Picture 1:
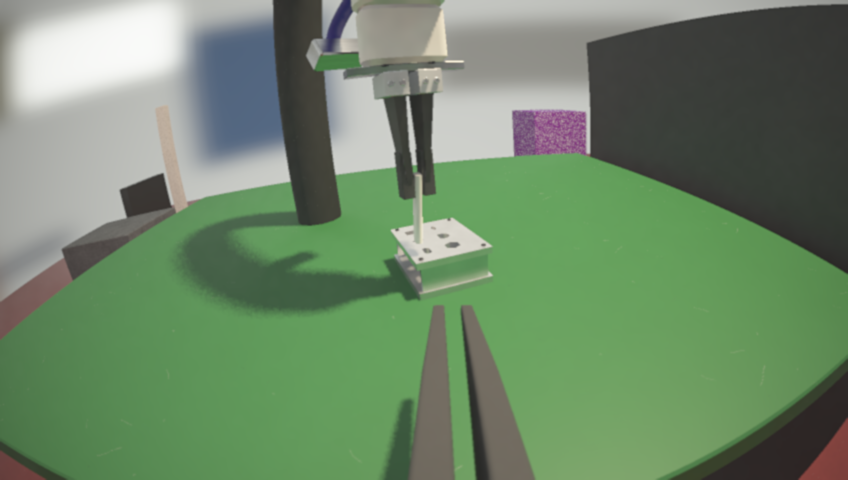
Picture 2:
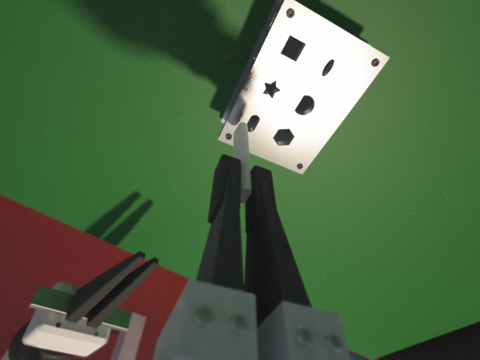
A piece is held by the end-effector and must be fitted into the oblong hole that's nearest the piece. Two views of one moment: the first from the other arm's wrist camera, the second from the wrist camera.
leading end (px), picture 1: [418, 241]
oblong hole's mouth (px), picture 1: [426, 250]
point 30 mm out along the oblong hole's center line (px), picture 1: [423, 215]
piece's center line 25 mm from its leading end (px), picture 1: [417, 211]
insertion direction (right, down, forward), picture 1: [0.09, 0.92, 0.38]
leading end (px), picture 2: [240, 130]
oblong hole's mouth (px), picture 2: [252, 123]
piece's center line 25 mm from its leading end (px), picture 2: [241, 156]
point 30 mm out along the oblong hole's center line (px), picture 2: [254, 147]
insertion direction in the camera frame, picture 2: [0.00, -0.61, 0.79]
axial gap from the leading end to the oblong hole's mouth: 10.8 mm
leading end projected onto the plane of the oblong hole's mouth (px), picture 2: [240, 122]
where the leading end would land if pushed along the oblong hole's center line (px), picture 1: [419, 253]

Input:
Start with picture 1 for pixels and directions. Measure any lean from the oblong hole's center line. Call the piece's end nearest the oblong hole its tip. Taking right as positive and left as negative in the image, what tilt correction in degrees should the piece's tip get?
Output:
5°

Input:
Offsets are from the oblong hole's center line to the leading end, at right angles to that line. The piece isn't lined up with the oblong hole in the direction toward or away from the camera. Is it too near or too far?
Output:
Too near

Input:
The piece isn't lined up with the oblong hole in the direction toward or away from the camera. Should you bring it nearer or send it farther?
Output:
Farther

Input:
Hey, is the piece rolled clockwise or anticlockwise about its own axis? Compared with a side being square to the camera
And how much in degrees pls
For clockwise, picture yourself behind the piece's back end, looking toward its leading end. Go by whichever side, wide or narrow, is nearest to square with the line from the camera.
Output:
Unclear from this view: probably between 9° anticlockwise and 41° anticlockwise. A closer look or another angle would help.

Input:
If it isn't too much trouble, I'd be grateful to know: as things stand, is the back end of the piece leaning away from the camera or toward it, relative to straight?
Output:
Toward

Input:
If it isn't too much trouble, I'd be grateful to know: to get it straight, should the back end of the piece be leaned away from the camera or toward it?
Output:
Away

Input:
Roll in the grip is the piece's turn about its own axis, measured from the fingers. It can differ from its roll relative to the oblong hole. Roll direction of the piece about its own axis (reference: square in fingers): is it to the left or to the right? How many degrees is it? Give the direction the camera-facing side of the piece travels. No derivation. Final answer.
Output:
6° left

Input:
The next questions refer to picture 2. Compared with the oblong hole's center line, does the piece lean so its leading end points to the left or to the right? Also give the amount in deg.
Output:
1° left

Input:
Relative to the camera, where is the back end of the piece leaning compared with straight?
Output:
Away from the camera
